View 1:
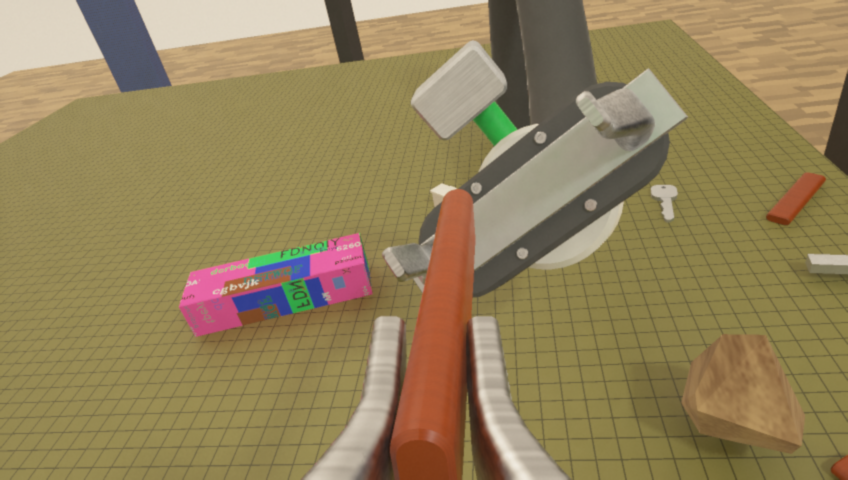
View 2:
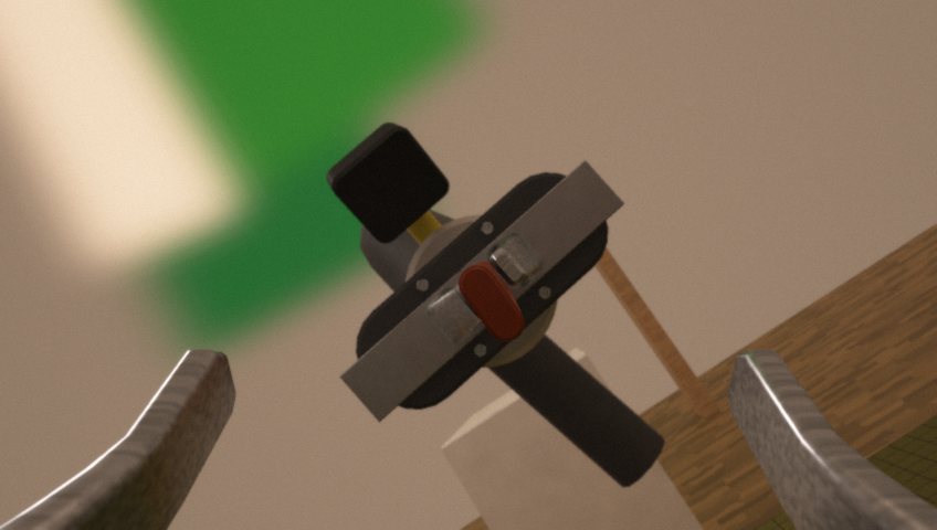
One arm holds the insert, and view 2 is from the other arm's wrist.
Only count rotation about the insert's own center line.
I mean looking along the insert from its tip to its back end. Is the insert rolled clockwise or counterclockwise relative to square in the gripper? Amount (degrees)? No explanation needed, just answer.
5.3 degrees clockwise
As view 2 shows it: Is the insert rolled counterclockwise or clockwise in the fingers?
Clockwise
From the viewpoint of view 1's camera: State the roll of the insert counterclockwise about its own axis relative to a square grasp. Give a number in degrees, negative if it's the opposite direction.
5.3
